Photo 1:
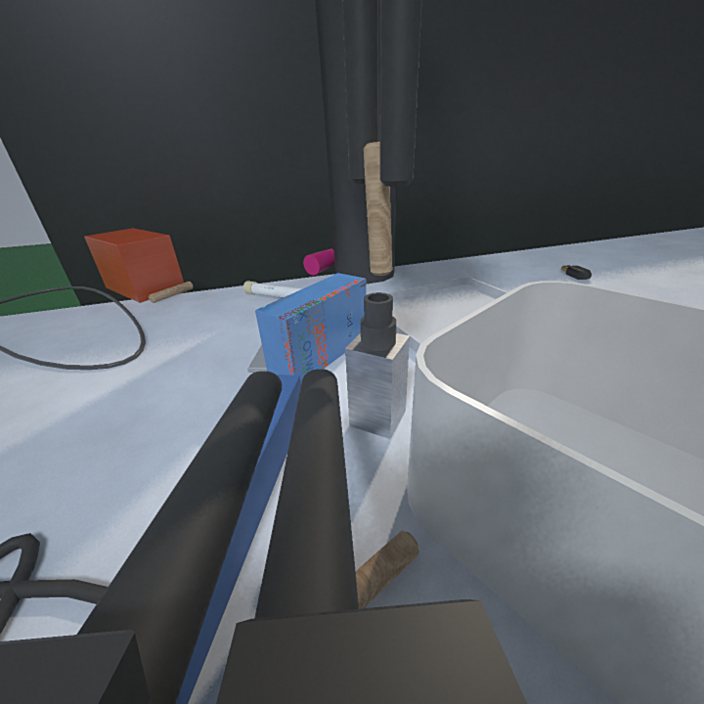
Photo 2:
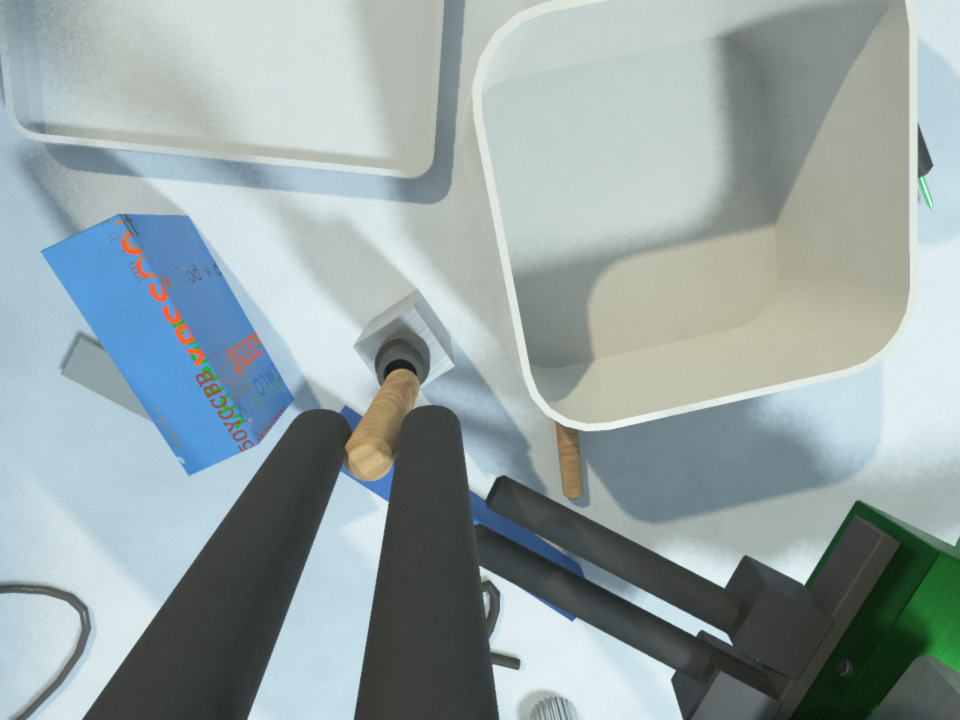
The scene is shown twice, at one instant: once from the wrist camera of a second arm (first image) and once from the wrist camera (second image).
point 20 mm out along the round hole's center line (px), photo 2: (395, 395)
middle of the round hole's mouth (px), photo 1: (378, 297)
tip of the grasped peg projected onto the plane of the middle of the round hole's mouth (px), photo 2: (405, 373)
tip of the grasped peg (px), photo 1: (381, 273)
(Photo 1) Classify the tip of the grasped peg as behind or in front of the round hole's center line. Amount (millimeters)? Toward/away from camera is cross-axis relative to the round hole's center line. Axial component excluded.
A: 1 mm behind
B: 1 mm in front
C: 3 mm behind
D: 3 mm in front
B
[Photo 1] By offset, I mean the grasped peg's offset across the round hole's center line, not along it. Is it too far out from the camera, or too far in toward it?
Too far in toward the camera, 1 mm.
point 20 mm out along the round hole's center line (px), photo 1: (378, 255)
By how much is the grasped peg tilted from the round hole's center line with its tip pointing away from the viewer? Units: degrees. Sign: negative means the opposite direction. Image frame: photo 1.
-4
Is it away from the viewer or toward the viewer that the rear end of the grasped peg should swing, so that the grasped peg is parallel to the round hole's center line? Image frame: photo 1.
toward
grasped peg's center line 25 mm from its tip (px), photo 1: (378, 215)
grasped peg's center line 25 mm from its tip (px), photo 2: (388, 414)
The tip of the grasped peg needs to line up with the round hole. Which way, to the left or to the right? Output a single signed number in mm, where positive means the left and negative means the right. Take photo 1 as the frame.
1
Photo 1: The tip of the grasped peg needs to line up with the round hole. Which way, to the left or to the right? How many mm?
1 mm left
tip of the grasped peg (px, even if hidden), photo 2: (403, 384)
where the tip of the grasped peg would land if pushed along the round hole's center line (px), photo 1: (381, 298)
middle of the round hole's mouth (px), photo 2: (400, 375)
